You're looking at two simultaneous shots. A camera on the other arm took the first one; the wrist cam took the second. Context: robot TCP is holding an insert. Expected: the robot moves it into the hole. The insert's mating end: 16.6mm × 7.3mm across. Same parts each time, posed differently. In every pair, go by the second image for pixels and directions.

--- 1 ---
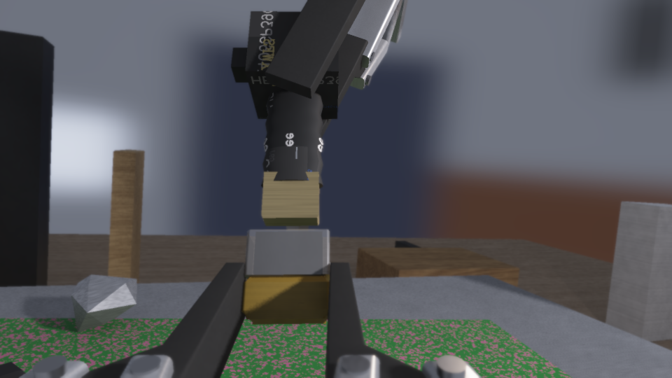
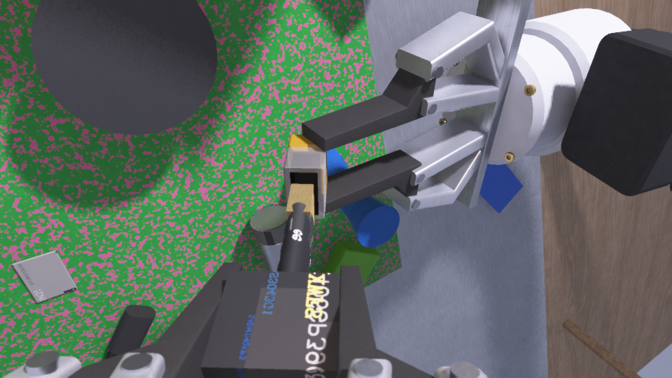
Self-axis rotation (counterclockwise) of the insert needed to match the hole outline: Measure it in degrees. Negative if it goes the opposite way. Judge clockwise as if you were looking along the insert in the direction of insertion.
0

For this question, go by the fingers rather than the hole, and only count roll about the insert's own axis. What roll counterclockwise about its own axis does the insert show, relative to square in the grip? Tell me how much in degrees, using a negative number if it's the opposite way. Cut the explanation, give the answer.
0

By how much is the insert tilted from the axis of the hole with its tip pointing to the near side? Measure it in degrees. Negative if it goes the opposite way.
0
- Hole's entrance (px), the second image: [304, 194]

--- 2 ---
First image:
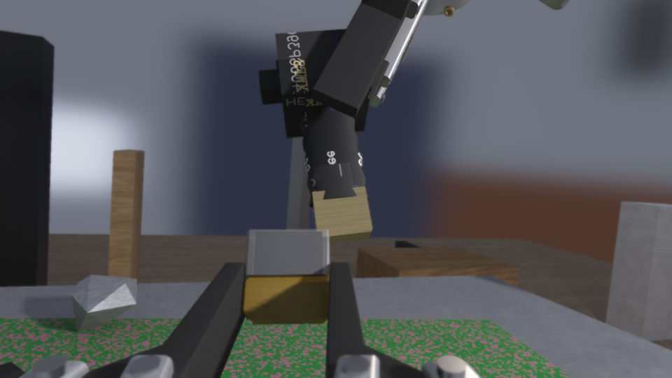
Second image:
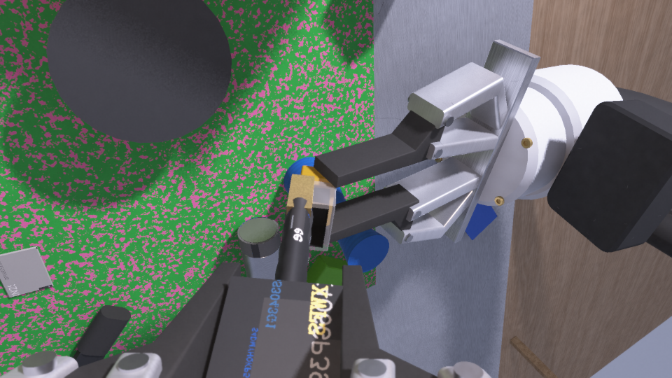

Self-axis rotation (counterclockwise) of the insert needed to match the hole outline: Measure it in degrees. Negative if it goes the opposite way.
-2

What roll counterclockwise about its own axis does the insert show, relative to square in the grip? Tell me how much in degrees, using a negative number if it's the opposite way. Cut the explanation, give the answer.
-6

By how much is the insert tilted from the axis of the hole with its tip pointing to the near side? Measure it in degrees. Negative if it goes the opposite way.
7
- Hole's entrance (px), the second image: [312, 227]

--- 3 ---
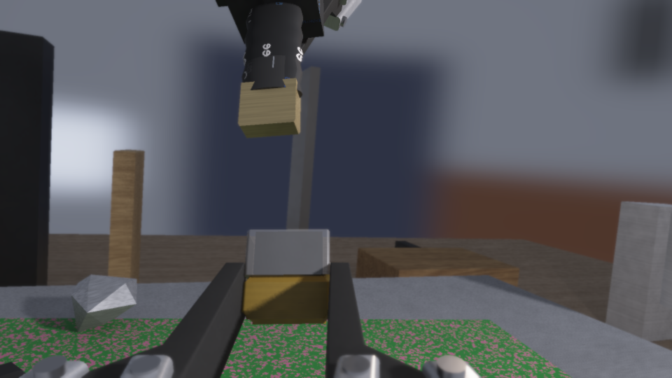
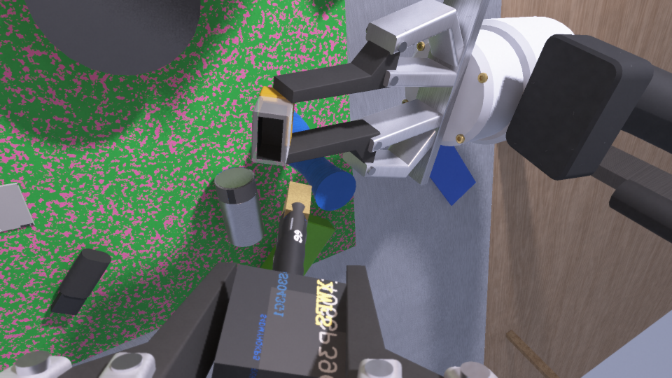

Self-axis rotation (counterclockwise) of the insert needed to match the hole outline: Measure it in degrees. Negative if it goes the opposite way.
7

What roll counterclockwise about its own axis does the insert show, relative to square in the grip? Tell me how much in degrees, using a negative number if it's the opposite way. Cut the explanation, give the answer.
-15

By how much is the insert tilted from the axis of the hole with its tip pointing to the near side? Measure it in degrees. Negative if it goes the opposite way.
0
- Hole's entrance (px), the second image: [269, 139]

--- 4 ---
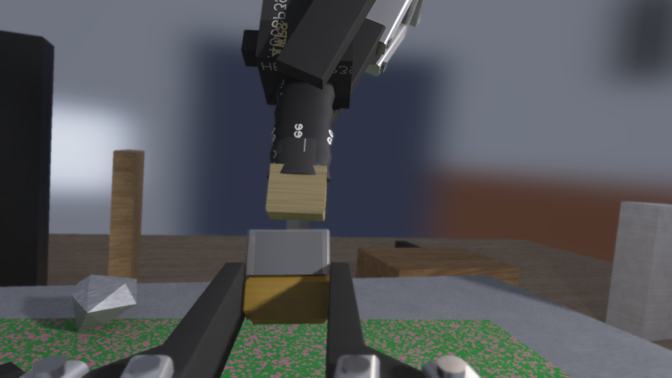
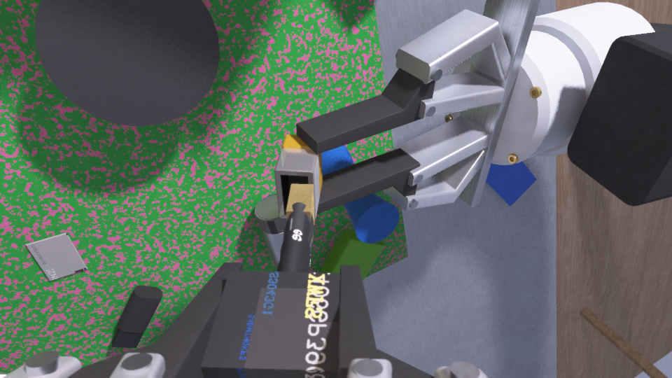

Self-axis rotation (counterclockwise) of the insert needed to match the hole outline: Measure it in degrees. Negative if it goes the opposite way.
0

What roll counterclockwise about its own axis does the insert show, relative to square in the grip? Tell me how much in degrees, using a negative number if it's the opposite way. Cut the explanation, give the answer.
0

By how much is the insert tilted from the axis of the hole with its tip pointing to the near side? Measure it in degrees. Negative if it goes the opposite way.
-4
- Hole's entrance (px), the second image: [295, 196]

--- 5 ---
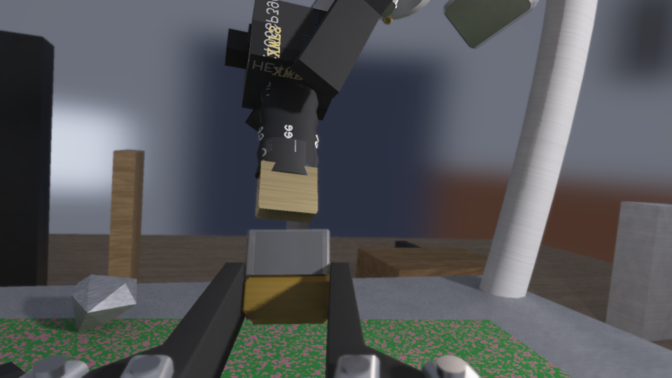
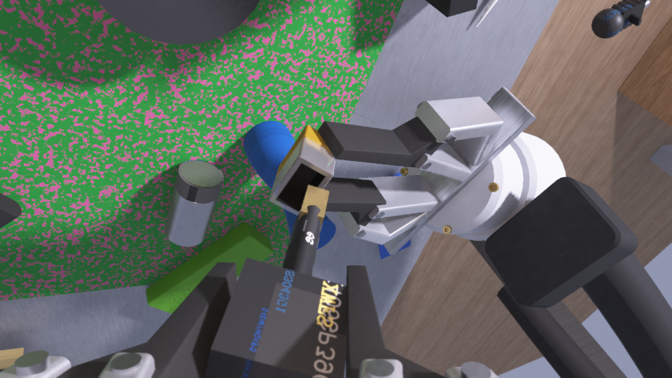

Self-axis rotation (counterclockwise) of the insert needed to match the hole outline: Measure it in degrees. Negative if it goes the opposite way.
-16

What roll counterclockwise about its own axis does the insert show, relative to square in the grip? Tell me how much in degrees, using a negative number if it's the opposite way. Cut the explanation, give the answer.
-16

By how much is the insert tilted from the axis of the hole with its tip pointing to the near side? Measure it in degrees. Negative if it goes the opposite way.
0
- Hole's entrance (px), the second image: [300, 188]
